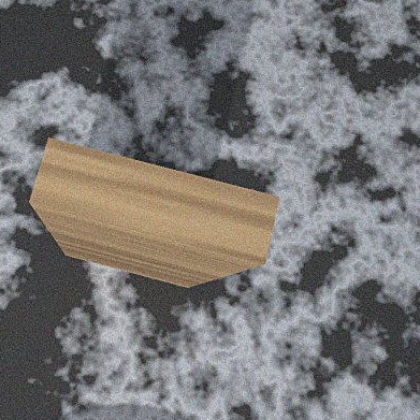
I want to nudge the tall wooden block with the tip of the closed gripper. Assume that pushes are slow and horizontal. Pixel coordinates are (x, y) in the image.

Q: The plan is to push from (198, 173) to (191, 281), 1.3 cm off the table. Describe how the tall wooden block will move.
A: It slides, and turns clockwise by about 25° (seen from above).
